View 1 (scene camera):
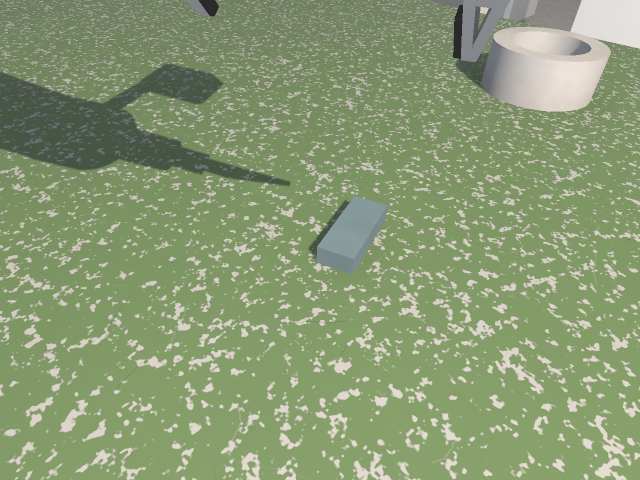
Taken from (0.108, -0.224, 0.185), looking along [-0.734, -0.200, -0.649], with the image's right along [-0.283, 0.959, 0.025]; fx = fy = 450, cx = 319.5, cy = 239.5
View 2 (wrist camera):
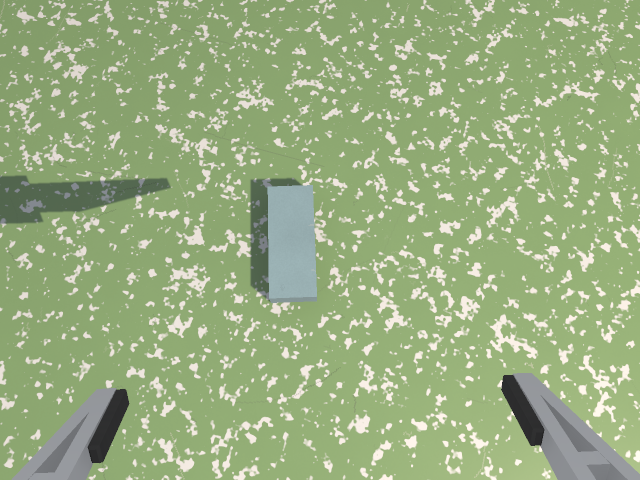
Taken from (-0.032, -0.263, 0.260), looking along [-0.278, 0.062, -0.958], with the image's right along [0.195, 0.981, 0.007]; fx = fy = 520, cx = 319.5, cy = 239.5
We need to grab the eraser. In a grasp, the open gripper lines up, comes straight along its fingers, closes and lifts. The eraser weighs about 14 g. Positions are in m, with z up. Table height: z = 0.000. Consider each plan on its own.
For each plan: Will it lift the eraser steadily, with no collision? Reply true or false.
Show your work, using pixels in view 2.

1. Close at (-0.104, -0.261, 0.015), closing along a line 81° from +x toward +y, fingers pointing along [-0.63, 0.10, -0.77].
Open fingertips: (209, 246) and (372, 241)
Their height above the table: 0.015 m
Way in: clear.
Between the pads: nothing. They close 0.001 m short of it.
Answer: false

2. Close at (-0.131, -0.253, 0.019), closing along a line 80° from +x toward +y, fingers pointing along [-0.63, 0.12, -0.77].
Open fingertips: (215, 188) and (376, 186)
Their height above the table: 0.019 m
Way in: clear.
Between the pads: nothing. They close 0.007 m short of it.
Answer: false

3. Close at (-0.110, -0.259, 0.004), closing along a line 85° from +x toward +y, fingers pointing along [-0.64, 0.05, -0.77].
Open fingertips: (215, 247) and (370, 231)
Their height above the table: 0.004 m
Way in: clear.
The fingers overlap it by 0.014 m from their tips.
Width at the pads: 0.023 m
Once gripped, the pads press on it head-on.
Weight: about 14 g
Center of mass: (292, 243)
The pads can hold that.
Answer: true

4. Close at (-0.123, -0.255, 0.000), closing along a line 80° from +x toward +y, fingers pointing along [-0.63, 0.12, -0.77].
Open fingertips: (221, 217) and (372, 215)
Their height above the table: 0.000 m
Way in: a finger hits the table at (211, 222).
Answer: false
